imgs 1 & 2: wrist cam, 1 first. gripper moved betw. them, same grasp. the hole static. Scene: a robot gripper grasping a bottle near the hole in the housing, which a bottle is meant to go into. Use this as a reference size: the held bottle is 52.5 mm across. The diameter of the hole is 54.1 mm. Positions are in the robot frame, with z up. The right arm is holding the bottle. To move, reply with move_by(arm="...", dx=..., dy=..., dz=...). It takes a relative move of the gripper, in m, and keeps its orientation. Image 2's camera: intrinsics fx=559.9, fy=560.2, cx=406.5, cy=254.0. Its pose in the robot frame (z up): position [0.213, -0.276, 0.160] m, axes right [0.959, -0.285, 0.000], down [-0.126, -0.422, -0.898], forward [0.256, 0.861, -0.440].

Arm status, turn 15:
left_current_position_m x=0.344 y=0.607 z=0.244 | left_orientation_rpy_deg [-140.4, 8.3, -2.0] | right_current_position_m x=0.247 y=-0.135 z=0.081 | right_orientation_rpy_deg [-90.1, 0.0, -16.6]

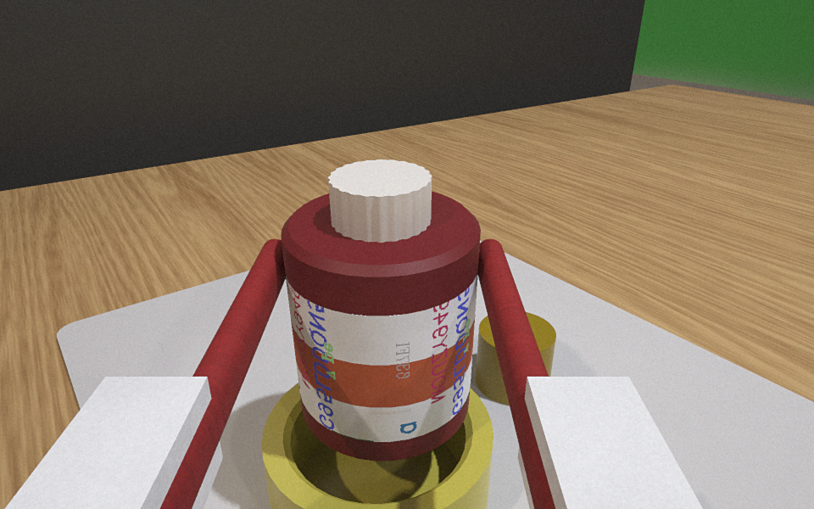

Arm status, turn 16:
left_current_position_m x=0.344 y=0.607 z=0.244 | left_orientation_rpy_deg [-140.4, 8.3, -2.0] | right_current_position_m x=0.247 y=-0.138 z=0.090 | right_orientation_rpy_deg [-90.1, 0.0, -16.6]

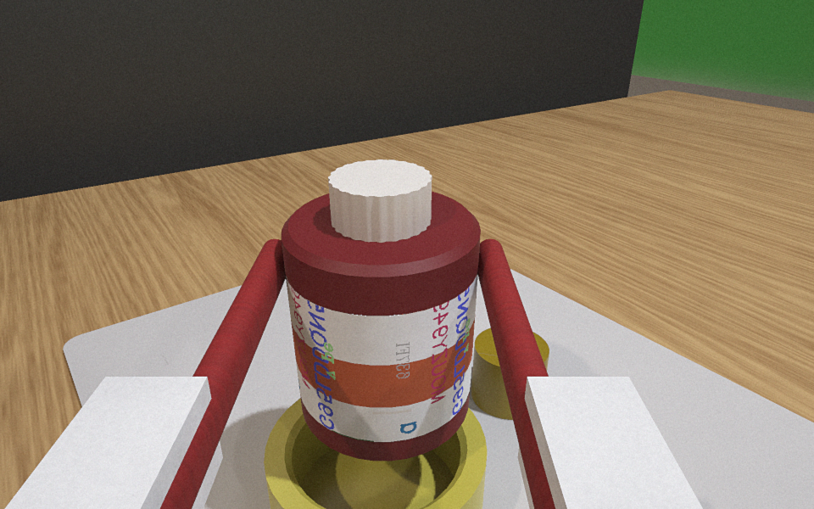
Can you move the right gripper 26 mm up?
move_by(arm="right", dx=0.000, dy=0.000, dz=0.026)
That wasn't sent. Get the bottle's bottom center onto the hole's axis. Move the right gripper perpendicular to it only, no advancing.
move_by(arm="right", dx=-0.004, dy=-0.004, dz=0.000)
